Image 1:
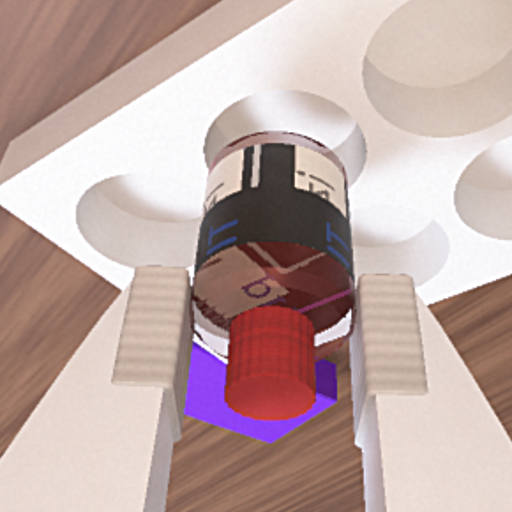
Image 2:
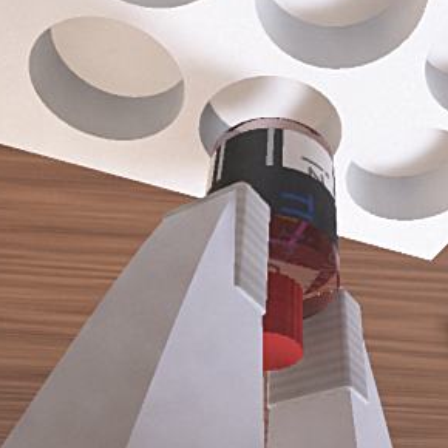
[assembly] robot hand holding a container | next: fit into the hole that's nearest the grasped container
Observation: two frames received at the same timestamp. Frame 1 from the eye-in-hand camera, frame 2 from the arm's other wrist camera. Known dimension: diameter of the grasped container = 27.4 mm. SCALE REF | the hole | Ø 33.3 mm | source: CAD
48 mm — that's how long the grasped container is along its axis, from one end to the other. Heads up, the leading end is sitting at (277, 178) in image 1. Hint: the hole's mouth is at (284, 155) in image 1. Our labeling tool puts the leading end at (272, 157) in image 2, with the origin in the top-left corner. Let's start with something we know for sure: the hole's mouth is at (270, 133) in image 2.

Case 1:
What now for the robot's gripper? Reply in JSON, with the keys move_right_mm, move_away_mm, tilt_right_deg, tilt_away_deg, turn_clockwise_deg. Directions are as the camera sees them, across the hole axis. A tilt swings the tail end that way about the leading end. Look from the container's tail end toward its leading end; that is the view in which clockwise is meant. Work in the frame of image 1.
{"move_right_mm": 1.3, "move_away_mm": 0.0, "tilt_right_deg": 0, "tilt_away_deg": 0, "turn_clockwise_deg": 0}
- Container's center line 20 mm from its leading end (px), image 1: (274, 256)
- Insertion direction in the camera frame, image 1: [0.02, -0.71, 0.70]
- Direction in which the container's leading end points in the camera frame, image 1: [0.02, -0.71, 0.71]
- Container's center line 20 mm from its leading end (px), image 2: (269, 226)
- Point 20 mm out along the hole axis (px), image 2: (267, 197)
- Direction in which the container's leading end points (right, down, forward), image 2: [0.02, -0.71, 0.70]
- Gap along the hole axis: 6.7 mm
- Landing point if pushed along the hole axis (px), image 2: (273, 137)
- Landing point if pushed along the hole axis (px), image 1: (278, 155)
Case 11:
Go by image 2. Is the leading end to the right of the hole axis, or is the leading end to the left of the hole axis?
Right
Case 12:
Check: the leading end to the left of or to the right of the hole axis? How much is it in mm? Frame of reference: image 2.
0.7 mm right
